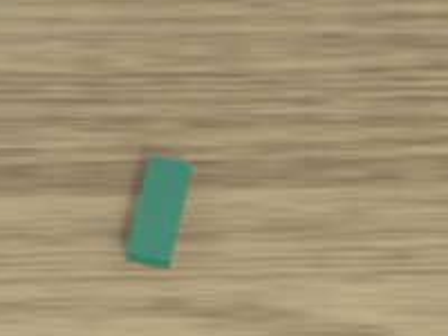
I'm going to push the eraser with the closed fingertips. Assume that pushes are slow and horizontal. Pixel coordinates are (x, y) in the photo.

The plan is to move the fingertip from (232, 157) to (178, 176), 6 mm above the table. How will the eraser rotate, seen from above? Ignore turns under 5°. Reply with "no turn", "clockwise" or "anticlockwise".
anticlockwise
